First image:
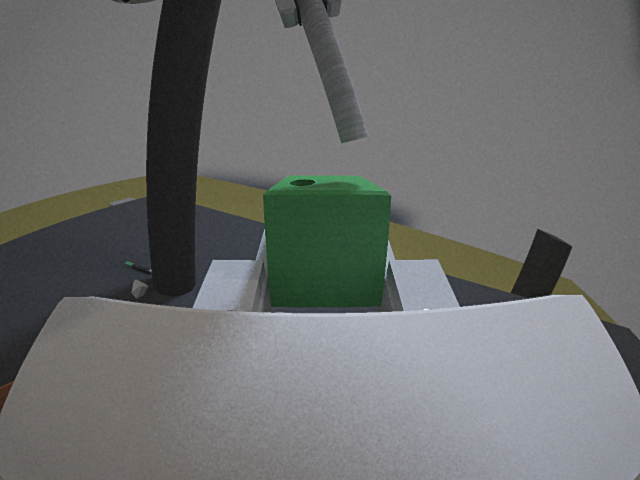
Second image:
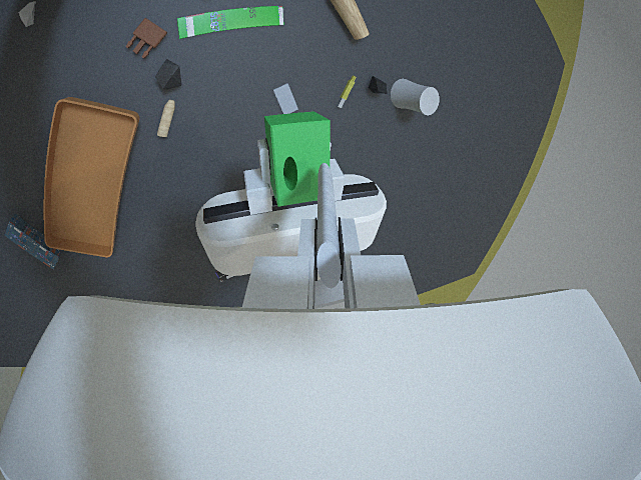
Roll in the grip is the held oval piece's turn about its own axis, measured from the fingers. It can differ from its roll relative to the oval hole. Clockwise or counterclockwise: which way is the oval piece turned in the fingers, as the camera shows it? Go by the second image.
counterclockwise
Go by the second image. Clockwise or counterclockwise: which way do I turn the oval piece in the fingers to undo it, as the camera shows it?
clockwise
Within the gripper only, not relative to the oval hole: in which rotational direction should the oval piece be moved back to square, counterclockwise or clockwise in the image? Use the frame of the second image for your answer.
Clockwise
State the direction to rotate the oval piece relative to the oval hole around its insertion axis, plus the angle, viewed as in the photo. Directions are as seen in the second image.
clockwise, 5°
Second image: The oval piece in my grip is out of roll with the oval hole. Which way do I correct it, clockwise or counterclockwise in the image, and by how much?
Clockwise, by 5°.
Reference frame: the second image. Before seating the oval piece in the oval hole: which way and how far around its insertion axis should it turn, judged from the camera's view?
clockwise 5°
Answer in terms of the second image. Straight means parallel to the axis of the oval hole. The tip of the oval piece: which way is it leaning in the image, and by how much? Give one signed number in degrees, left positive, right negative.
-17°
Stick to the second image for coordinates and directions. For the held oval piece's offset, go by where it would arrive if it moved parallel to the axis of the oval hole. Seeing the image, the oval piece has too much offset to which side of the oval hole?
The right
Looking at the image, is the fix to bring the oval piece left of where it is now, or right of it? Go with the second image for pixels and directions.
The fix is to bring it left.
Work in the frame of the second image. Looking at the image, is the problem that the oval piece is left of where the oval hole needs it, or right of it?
It's right of it.
